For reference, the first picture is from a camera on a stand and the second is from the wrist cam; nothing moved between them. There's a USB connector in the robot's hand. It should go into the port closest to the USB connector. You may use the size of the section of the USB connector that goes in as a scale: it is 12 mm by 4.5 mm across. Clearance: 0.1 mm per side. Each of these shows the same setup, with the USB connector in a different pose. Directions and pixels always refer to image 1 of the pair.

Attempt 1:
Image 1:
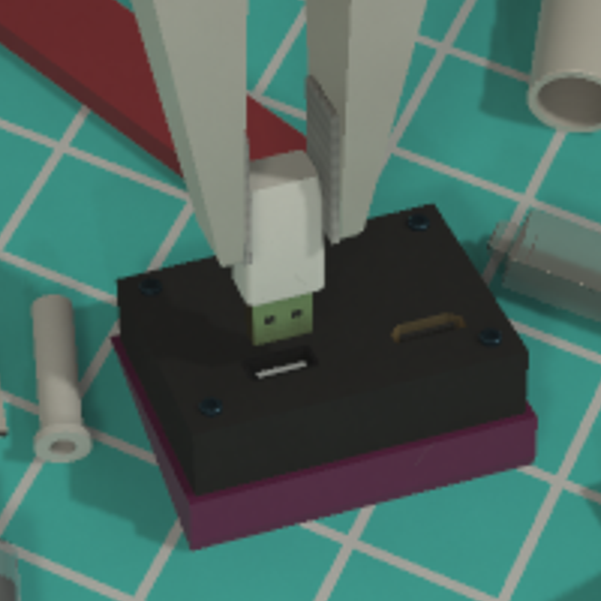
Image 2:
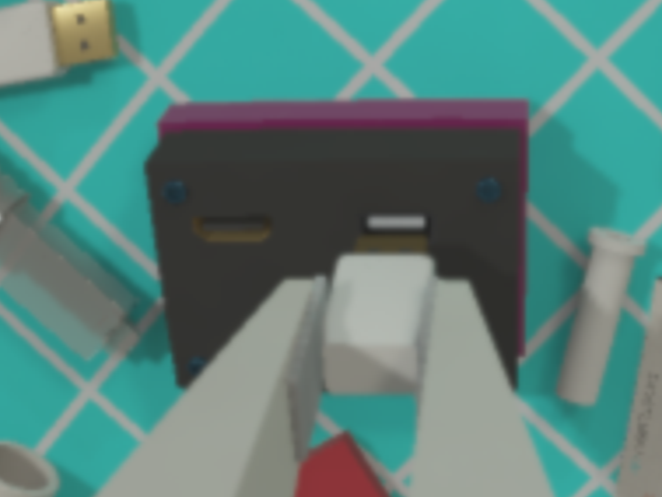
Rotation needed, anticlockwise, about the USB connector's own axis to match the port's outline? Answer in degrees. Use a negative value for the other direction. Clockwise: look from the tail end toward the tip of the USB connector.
0
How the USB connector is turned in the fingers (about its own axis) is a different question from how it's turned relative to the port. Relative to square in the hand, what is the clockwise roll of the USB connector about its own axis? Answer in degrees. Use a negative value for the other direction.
0
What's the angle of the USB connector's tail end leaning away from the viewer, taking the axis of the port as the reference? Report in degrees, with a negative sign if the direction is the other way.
0
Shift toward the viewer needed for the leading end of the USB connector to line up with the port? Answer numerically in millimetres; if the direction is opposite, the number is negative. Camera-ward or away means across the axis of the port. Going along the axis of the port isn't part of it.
0.0
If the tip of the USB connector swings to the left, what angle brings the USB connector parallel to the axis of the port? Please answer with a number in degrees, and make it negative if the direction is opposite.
0

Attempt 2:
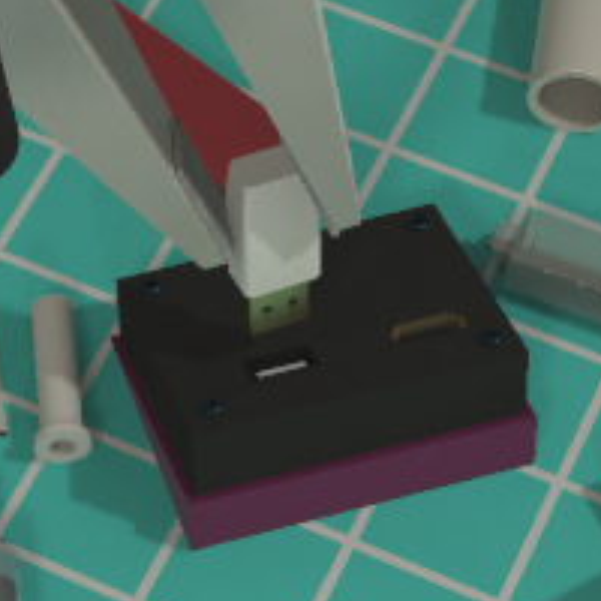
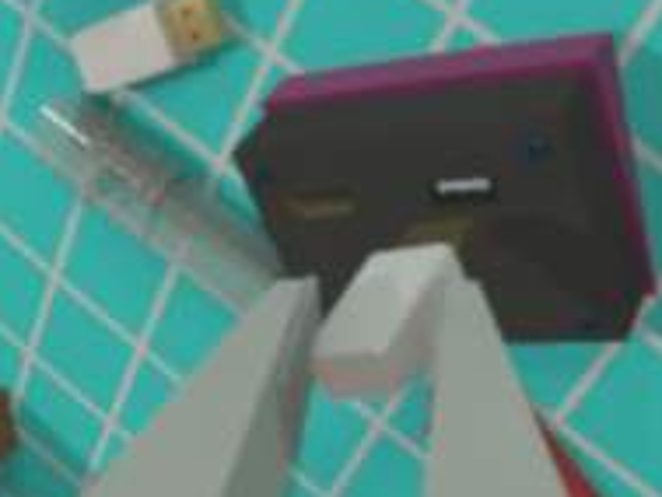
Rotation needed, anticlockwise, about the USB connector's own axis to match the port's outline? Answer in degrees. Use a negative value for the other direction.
-4
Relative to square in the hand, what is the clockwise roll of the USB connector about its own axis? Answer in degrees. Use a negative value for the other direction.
-21
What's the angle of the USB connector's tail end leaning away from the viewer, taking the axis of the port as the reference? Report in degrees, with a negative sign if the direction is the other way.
-3
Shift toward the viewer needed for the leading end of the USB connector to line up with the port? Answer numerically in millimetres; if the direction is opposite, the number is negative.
1.4
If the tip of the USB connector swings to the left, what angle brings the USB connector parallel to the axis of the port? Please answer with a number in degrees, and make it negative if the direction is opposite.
0
